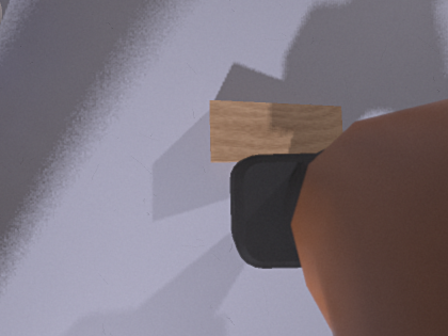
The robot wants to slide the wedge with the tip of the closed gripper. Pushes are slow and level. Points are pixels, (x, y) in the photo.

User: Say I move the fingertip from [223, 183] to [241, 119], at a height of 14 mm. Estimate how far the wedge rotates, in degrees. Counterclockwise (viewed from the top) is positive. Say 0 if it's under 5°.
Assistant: -24

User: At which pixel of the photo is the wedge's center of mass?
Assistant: [259, 133]

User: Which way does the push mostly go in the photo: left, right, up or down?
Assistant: up
